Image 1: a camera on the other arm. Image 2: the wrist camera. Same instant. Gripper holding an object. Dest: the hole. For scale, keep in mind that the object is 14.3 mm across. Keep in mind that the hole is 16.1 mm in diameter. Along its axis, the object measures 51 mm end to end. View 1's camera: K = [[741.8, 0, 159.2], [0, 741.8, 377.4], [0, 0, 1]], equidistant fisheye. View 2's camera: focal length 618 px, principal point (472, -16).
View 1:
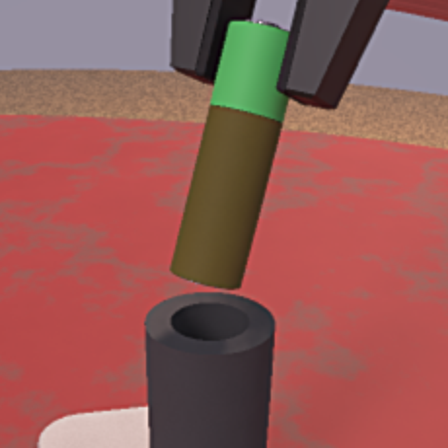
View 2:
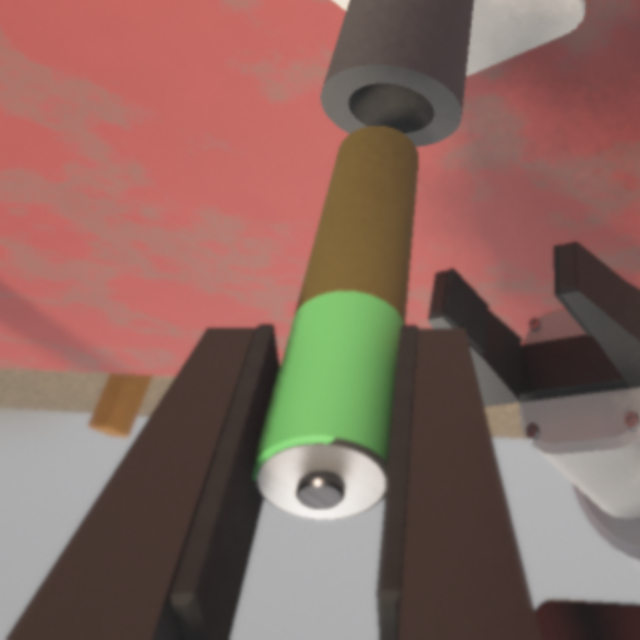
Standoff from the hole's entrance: 9.4 mm
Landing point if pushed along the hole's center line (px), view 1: (204, 322)
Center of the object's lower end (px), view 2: (378, 157)
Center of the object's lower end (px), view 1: (204, 280)
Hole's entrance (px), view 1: (210, 320)
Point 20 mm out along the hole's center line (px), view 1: (211, 228)
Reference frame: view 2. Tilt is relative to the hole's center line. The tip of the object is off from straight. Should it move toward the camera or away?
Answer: toward
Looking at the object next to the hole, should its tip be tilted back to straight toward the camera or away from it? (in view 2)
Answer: Its tip should be tilted back toward the camera.
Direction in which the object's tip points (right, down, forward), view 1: [-0.23, 0.93, 0.30]
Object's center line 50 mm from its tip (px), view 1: (267, 30)
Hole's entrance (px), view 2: (391, 109)
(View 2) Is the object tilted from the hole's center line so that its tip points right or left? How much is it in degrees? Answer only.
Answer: Left, 1°
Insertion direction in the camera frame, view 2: [0.08, -0.69, 0.72]
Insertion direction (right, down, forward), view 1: [0.02, 0.84, 0.54]
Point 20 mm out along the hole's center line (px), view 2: (370, 212)
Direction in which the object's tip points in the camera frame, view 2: [-0.02, -0.41, 0.91]
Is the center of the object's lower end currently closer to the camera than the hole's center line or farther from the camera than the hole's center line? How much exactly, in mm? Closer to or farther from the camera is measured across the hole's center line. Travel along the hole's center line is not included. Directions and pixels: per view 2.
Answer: Farther, 1.2 mm
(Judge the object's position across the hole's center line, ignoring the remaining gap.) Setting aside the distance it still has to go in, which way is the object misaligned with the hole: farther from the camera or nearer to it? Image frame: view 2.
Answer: Farther
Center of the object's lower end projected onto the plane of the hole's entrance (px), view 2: (387, 112)
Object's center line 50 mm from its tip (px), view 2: (322, 483)
